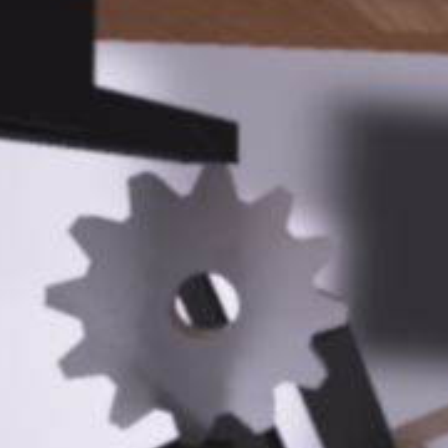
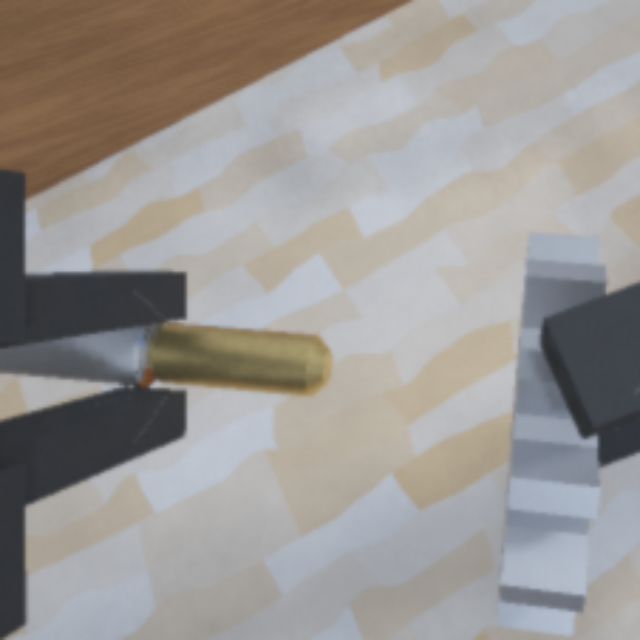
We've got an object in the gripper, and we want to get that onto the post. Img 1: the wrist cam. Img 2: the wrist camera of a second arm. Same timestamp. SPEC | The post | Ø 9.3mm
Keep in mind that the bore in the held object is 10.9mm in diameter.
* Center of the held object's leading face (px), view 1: (209, 299)
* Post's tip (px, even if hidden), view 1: (190, 225)
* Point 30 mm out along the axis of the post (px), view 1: (162, 228)
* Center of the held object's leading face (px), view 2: (513, 420)
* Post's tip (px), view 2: (328, 366)
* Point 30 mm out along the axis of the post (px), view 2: (532, 384)
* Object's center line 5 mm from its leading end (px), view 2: (553, 424)
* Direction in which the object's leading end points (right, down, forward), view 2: [-0.99, -0.08, 0.12]
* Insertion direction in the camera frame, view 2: [-0.99, -0.07, 0.12]
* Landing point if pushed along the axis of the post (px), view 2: (299, 400)
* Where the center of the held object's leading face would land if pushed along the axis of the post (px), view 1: (225, 283)
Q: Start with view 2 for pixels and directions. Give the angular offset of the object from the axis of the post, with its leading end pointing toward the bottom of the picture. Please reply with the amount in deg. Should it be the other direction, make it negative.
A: -1
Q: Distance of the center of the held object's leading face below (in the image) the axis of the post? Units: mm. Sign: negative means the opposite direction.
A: 4.9
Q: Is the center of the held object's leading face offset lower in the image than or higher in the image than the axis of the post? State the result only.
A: Lower
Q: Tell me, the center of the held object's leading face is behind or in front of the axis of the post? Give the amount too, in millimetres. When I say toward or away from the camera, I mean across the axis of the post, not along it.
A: In front, 13.5 mm
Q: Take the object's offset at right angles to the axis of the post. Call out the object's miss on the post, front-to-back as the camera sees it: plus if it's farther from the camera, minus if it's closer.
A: -13.5 mm
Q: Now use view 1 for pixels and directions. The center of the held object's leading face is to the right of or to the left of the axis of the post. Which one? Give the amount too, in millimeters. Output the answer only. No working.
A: Right, 6.9 mm
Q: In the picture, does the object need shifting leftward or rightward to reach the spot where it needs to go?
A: It needs shifting leftward.
